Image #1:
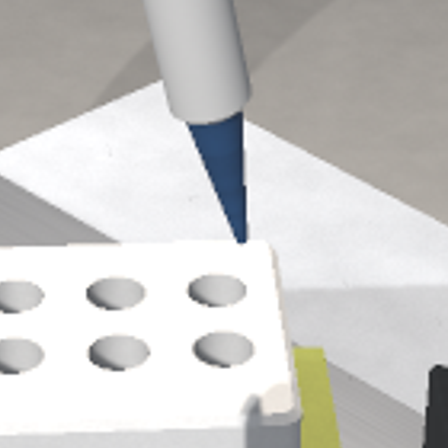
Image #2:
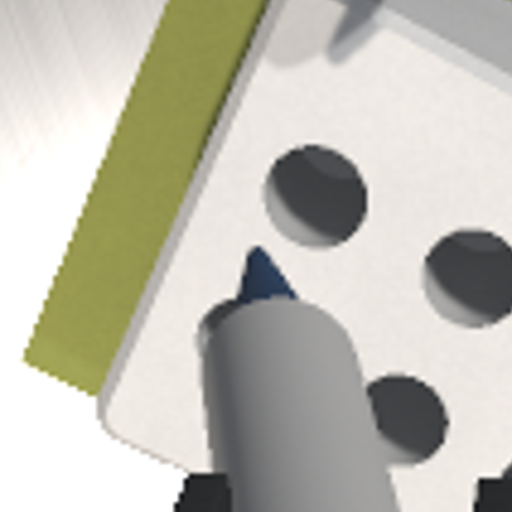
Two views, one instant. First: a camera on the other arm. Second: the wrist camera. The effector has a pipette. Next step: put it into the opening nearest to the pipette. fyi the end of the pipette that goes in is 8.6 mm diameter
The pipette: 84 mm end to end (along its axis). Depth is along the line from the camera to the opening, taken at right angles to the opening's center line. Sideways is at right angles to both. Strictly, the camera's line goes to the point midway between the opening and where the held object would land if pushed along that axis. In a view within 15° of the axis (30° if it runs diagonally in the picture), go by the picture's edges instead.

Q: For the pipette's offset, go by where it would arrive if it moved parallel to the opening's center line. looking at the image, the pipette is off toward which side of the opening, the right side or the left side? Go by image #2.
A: the left side
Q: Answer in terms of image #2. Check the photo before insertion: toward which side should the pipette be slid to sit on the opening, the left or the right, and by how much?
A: The right, 3 mm
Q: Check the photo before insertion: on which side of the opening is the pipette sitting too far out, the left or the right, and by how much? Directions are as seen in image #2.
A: The left, 3 mm
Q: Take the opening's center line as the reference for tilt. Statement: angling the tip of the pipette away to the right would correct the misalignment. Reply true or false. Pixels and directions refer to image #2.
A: true
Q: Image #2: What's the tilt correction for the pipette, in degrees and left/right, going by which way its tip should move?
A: 12° right
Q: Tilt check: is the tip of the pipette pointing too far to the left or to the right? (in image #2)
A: left
